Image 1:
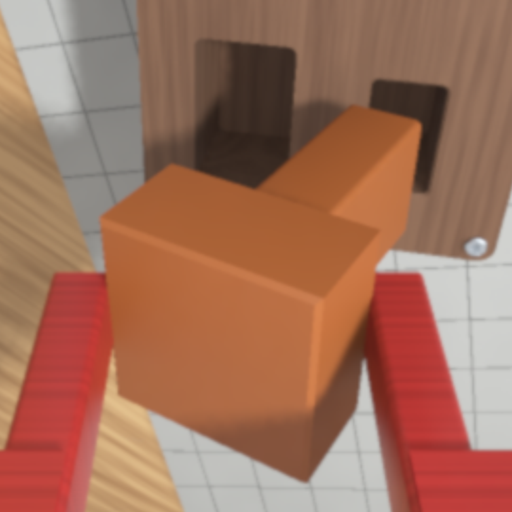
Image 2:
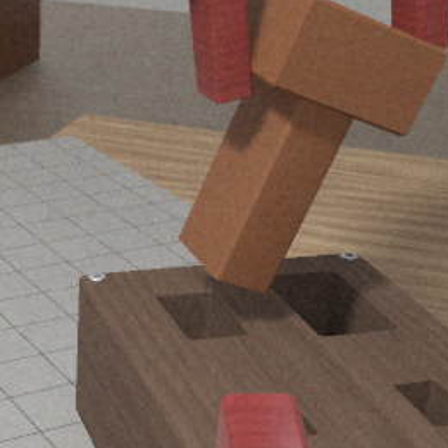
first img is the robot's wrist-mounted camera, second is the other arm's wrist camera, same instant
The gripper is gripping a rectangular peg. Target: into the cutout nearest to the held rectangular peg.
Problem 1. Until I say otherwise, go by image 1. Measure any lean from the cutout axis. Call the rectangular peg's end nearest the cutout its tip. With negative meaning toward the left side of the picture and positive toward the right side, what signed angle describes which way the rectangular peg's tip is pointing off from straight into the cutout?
+20.6°
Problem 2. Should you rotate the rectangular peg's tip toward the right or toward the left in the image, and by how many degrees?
Toward the left, 20.6°
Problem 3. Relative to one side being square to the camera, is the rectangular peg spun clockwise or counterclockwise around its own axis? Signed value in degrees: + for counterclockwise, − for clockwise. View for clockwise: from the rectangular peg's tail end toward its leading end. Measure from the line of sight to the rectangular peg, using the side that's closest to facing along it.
31.1
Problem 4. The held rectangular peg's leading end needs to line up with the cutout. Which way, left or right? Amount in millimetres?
right, 5.2 mm
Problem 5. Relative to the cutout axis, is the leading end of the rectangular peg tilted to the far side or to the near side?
far side
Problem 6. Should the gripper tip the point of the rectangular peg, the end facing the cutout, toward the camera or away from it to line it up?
Toward the camera
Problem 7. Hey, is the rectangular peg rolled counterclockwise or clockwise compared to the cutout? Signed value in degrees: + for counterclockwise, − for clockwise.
1.7
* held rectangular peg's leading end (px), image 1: (377, 170)
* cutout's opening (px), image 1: (400, 140)
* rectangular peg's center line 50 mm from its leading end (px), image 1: (278, 275)
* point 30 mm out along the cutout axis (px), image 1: (397, 203)
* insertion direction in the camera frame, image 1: [0.18, -0.59, 0.78]
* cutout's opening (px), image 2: (201, 313)
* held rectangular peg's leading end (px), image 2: (221, 264)
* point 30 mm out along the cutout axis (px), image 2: (210, 219)
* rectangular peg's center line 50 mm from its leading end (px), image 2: (296, 105)
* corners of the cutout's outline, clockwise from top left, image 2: (156, 294), (212, 289), (250, 333), (190, 339)
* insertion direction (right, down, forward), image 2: [-0.02, 0.87, 0.49]
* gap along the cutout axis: 15.1 mm
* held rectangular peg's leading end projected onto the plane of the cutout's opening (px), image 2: (217, 310)
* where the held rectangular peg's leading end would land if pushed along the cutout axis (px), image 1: (380, 140)
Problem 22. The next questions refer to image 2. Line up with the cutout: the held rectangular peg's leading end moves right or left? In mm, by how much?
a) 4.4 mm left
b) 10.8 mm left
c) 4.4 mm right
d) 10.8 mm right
a
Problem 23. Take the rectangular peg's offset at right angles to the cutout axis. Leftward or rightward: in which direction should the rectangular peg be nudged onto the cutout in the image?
Leftward
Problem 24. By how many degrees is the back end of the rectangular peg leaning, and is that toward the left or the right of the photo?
19.2°, toward the right.
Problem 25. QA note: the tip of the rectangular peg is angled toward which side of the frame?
Left
